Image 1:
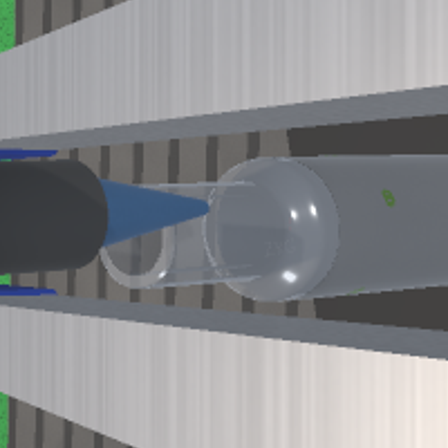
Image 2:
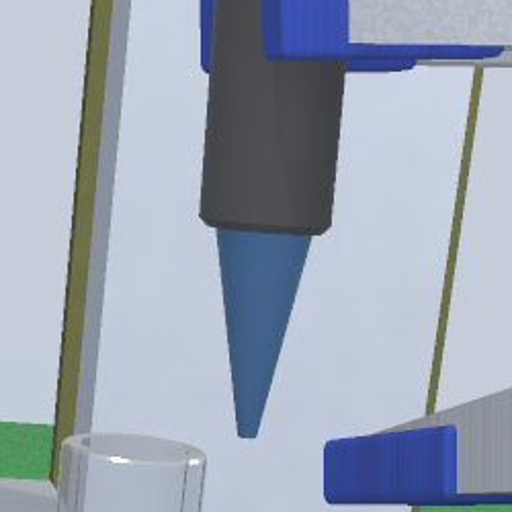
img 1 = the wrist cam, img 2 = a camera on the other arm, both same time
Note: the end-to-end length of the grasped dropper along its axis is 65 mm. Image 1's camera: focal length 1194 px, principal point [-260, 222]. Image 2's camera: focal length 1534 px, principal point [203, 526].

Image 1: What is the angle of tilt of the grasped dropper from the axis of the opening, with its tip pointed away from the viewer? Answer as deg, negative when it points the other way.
-2.1
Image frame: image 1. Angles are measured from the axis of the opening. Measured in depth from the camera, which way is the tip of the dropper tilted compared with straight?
Toward the camera
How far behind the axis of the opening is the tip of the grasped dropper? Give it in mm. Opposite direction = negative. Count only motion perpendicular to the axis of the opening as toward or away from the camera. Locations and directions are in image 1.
-15.7
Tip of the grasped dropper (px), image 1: [203, 207]
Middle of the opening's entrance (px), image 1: [132, 237]
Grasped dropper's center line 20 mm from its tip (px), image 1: [102, 212]
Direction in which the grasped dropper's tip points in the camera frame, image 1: [0.90, -0.04, 0.43]
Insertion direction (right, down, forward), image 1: [0.89, -0.04, 0.46]
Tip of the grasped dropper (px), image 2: [247, 436]
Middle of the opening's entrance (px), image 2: [135, 446]
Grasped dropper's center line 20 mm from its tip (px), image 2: [260, 273]
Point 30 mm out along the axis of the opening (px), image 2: [161, 187]
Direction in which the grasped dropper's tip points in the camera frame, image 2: [-0.08, 0.97, 0.24]
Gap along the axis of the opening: 1.1 mm
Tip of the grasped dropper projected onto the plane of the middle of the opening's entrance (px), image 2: [246, 445]
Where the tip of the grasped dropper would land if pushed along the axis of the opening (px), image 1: [208, 207]
